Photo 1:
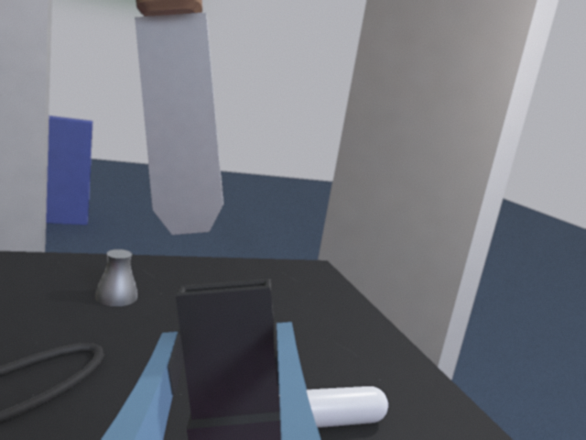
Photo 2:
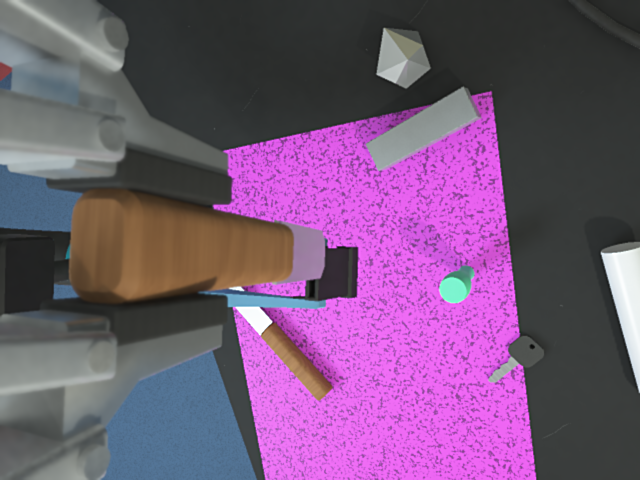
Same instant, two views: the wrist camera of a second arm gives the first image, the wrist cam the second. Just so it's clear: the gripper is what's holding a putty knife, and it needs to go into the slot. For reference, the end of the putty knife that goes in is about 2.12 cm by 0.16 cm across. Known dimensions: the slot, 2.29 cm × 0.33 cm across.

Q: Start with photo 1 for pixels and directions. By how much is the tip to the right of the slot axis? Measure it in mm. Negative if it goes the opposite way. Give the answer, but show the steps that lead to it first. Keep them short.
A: Tip at (190, 233), slot at (224, 286)
Gap along the axis ≈ 13.4 mm
Pushed straight in, it lands at (195, 274)
Its miss has a component of 27.0 px to the left
Scale that way ≈ 3.37 px/mm
Offset = 27.0 / 3.37 = 8.0 mm
So: -8.0

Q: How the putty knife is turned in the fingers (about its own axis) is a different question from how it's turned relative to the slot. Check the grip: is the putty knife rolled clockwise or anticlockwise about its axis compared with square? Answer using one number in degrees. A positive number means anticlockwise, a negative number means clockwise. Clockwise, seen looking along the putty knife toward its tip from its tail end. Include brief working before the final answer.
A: Across its tip, its midline runs from (172, 234) to (209, 231)
Square in the fingers, that would run from (172, 234) to (209, 231)
So it's rolled about 0°
So: 0

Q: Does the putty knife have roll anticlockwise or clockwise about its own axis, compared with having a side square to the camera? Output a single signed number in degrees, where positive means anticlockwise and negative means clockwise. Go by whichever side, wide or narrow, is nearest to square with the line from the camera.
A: -10

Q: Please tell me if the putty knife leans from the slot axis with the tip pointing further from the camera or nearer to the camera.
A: Nearer

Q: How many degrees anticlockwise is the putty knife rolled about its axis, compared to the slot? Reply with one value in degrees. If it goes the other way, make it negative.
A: 0

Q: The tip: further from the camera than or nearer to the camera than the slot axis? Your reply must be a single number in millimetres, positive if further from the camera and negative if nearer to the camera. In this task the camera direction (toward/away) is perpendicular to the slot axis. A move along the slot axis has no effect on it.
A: 13.8

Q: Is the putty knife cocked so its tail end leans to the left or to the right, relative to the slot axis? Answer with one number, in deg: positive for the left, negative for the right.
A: -1

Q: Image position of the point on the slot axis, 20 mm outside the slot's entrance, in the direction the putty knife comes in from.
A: (217, 219)

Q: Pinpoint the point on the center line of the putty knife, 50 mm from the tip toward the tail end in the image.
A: (175, 68)

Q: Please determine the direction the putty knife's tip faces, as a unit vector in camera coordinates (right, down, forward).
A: [0.08, 1.00, 0.06]

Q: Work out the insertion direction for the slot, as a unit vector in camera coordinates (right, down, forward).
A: [0.06, 0.97, 0.23]

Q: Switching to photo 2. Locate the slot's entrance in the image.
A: (311, 274)

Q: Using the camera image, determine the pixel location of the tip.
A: (323, 254)

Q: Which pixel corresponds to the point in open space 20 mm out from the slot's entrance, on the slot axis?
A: (292, 275)

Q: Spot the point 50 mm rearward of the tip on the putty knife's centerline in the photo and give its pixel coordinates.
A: (290, 253)

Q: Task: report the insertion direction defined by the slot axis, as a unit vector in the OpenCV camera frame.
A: [0.42, 0.04, 0.91]

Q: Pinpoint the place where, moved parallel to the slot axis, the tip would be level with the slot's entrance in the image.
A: (335, 254)

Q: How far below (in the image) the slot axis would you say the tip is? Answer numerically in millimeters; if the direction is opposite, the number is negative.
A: -9.2
